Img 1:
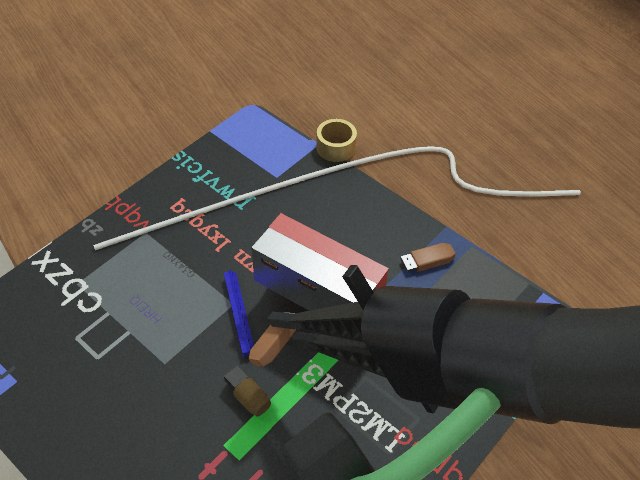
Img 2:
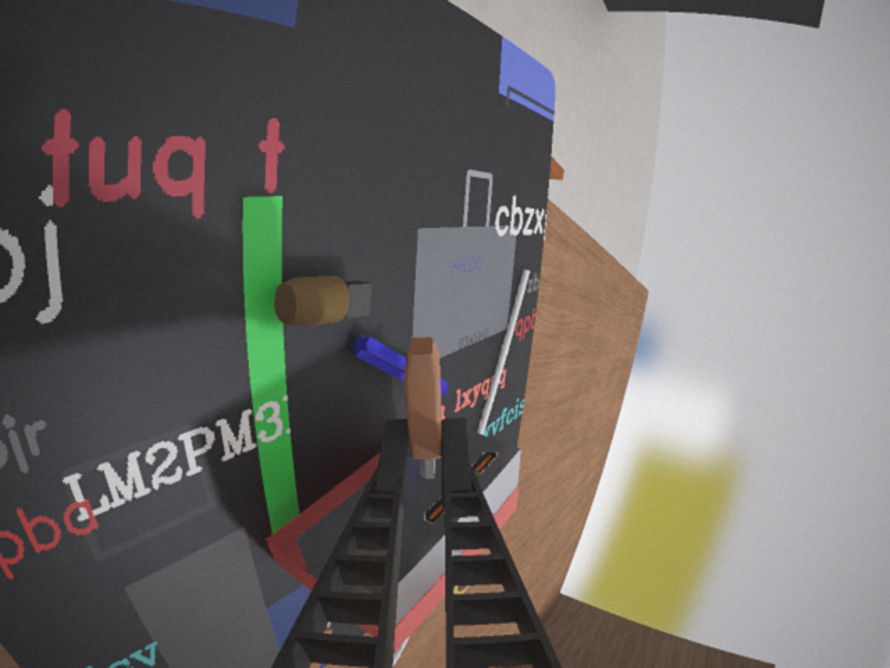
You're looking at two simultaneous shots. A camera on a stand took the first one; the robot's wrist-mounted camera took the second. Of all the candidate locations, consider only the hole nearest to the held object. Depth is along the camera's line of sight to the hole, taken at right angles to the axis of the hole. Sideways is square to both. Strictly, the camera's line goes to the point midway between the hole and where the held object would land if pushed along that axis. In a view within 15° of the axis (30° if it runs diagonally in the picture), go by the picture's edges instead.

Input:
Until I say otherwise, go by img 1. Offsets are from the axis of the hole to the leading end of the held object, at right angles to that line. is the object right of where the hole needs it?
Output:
yes

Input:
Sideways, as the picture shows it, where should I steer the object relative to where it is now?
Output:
Further left

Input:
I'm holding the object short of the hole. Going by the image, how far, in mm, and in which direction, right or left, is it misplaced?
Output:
4.9 mm, right

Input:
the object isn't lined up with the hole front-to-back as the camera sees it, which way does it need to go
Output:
back, away from the camera

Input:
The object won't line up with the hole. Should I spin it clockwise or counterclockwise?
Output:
Spin it 35.4° clockwise.
